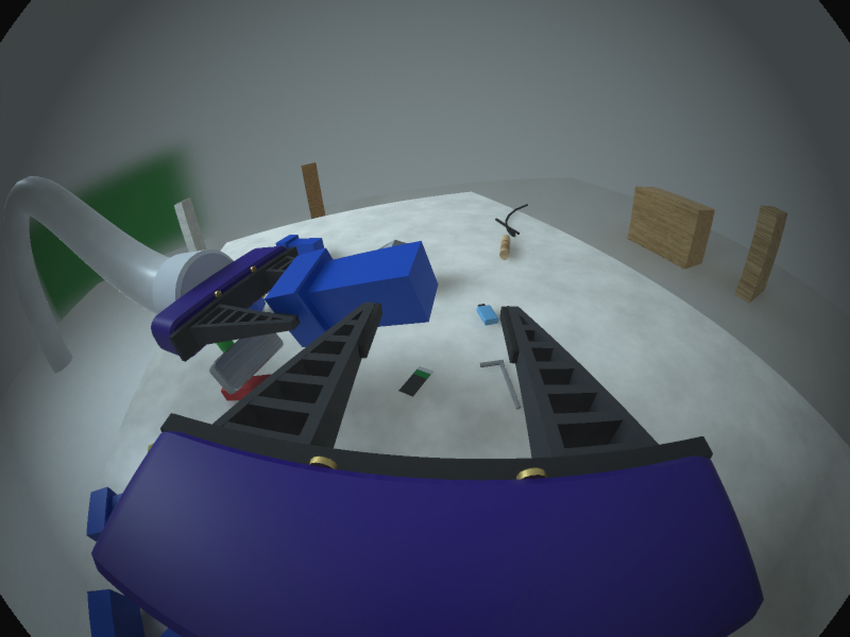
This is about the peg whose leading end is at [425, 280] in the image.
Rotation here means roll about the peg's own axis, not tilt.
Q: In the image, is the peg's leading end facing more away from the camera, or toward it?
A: Toward
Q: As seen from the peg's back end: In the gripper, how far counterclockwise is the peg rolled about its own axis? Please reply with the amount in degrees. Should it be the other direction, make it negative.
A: -13
